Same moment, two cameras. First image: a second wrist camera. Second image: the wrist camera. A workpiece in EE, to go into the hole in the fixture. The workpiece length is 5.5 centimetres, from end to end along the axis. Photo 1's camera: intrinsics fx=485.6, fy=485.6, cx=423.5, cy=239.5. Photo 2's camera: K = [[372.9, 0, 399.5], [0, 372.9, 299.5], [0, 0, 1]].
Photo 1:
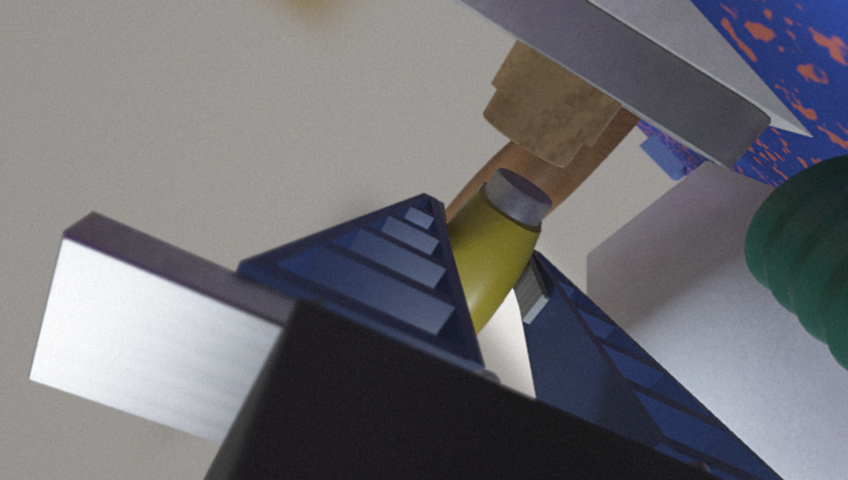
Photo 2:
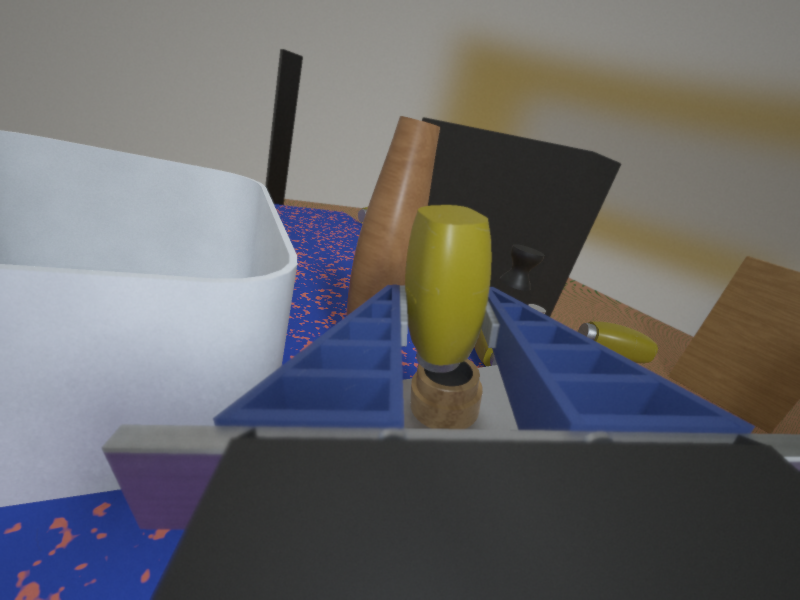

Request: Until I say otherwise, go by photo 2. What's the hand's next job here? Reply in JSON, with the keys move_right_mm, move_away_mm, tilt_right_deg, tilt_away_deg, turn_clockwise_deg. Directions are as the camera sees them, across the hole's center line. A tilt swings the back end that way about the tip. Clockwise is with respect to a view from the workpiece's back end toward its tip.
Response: {"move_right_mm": 4.3, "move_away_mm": 5.7, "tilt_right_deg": 0, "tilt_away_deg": 0, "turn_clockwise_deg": 0}
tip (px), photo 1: (525, 185)
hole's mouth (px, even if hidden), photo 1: (524, 140)
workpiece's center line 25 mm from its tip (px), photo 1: (472, 262)
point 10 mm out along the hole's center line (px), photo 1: (502, 173)
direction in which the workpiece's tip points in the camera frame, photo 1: [0.49, -0.78, -0.40]
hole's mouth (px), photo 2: (448, 370)
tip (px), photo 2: (438, 359)
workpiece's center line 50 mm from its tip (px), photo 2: (450, 228)
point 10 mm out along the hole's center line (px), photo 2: (450, 349)
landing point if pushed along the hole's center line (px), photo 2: (436, 377)
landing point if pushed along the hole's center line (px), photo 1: (546, 156)
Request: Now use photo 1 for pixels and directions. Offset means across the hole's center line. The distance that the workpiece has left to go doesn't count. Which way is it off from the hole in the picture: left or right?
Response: Right
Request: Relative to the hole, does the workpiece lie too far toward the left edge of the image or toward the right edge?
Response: It lies too far toward the right edge.
